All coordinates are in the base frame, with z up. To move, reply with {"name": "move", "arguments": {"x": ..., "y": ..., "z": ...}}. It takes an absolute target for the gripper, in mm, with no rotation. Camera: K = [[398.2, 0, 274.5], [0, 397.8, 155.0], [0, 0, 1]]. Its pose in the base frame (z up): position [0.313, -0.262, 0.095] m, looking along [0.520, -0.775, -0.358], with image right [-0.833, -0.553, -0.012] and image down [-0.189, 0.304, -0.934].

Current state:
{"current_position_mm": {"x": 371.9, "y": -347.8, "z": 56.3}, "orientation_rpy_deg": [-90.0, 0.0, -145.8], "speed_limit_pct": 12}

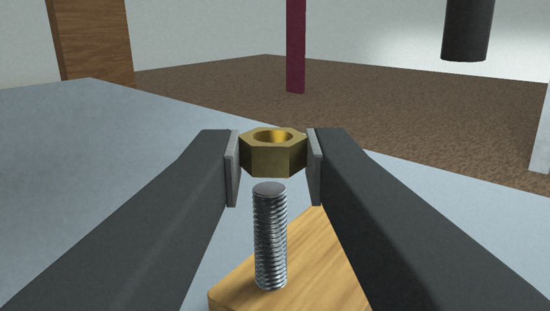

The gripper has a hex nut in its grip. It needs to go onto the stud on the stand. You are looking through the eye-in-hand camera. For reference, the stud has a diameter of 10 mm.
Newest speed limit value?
12%

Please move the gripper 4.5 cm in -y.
{"name": "move", "arguments": {"x": 371.9, "y": -392.8, "z": 56.3}}
